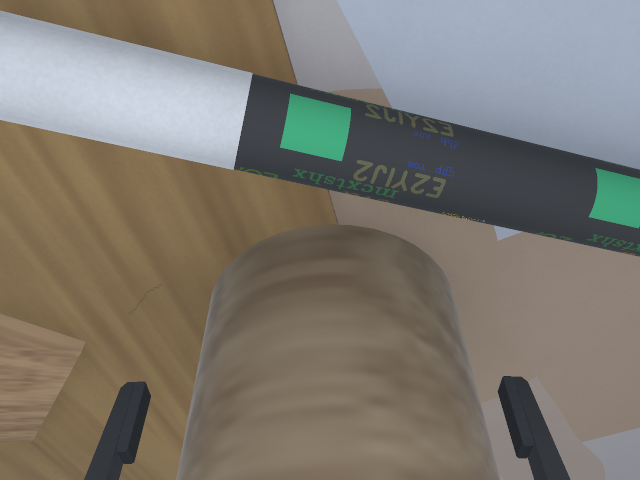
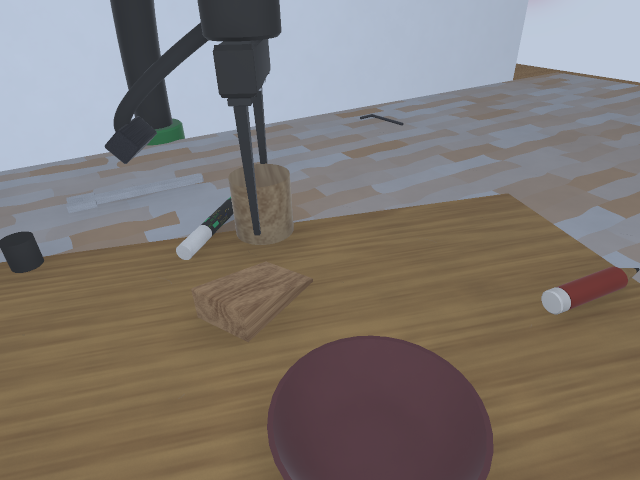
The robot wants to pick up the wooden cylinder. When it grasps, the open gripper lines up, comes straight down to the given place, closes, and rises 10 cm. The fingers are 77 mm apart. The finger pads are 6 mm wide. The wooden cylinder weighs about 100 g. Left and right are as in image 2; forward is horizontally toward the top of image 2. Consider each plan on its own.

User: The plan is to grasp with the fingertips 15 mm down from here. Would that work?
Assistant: Yes.

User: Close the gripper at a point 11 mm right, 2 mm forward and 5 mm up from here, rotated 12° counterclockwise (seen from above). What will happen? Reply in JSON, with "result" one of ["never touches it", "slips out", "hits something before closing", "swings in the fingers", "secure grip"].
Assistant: {"result": "secure grip"}

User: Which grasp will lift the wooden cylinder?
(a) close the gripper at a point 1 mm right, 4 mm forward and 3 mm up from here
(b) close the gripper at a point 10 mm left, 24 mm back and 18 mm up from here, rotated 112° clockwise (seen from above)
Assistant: (a)

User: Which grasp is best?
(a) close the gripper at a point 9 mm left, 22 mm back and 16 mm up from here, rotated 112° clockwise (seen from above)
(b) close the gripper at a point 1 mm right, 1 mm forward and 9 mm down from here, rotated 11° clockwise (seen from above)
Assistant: (b)

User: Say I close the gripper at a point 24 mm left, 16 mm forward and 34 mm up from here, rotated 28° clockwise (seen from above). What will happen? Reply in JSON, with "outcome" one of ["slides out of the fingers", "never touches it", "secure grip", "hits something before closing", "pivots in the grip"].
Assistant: {"outcome": "slides out of the fingers"}

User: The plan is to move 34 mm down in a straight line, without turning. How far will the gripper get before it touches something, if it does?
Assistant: About 20 mm
